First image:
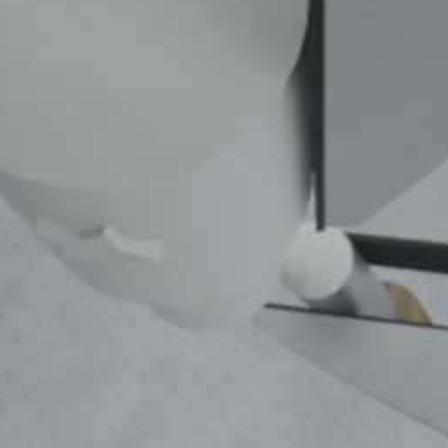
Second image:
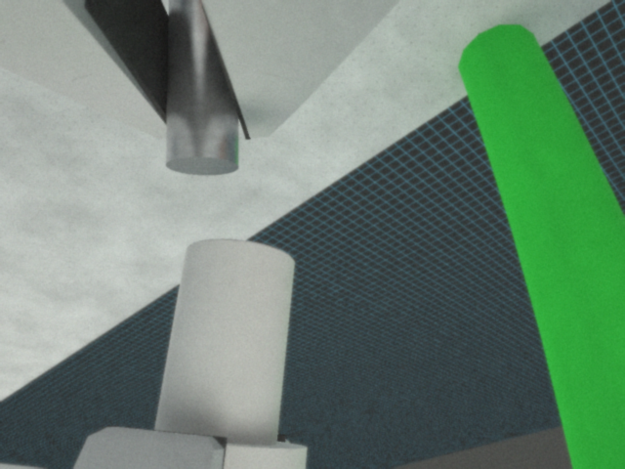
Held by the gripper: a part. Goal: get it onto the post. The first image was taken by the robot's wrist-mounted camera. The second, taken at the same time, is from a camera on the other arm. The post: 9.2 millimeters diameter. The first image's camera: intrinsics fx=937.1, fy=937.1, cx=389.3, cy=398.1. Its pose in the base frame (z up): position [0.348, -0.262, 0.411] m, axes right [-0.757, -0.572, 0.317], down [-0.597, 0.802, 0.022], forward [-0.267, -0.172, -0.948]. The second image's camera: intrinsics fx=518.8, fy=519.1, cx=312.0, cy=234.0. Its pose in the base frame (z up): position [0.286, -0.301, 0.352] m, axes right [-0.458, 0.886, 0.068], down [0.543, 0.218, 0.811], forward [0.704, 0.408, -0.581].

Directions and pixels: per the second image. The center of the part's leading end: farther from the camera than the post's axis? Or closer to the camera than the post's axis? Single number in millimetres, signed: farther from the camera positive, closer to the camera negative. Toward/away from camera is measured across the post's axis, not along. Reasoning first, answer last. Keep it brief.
The second image: leading end at [241, 256], post at [202, 166]
The first image: leading end at [207, 262], post at [313, 260]
Let g be the gap along the axis, d the offset away from the second image's camera, and s the offset to the right in the second image
s ≈ 5.1 mm
In the second image it looks 12.4 mm out along the axis: 0.97 g + 0.25 d - 0.01 s = 12.4
In the first image it looks 7.7 mm out along the axis: 0.33 g + 0.83 d - 0.45 s = 7.7
Solving: g = 10.8 mm, d = 7.7 mm
Answer: +7.7
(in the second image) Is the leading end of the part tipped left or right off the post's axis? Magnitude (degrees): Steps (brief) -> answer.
Leading end at [241, 256]
20 mm back along its center line: [220, 403]
If it were straight, that would be at [241, 401]
The difference has a component of 20.7 px left
At about 7.58 px/mm, that's 20.7 / 7.58 = 2.7 mm
Its rear end leans asin(2.7 / 20) = 8° that way, so its leading end points right
Answer: right, 8 degrees
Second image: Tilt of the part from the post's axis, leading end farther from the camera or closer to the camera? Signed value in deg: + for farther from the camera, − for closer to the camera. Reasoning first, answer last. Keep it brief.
If it were straight, the part would be seen about 85° from end-on
It's seen about 74° from end-on
Its rear end leans 85 - 74 = 11° closer to the camera, so its leading end points farther from the camera
Answer: +11
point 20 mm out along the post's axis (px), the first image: [264, 209]
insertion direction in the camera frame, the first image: [0.16, 0.10, 0.98]
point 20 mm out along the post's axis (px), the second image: [201, 323]
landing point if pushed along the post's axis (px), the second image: [240, 181]
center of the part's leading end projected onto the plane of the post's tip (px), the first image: [239, 284]
